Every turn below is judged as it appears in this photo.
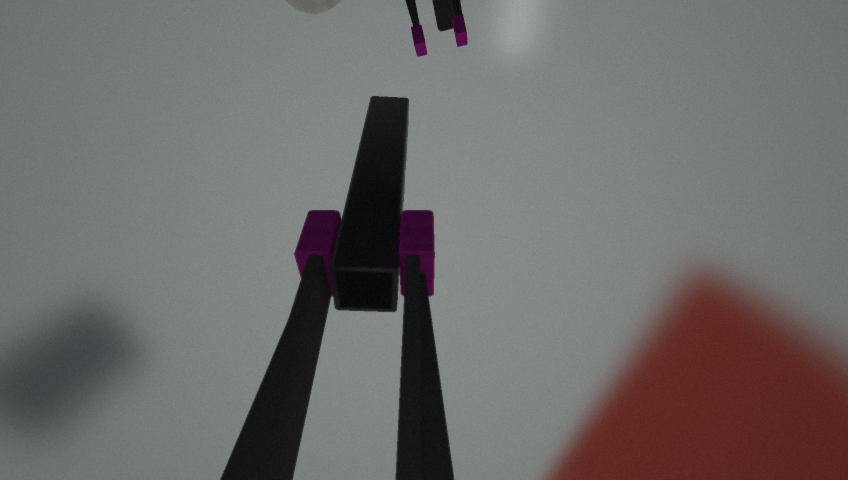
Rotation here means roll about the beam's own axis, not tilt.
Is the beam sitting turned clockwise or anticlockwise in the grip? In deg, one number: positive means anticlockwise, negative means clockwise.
-3
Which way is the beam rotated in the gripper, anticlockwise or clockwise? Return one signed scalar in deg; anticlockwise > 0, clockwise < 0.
-3
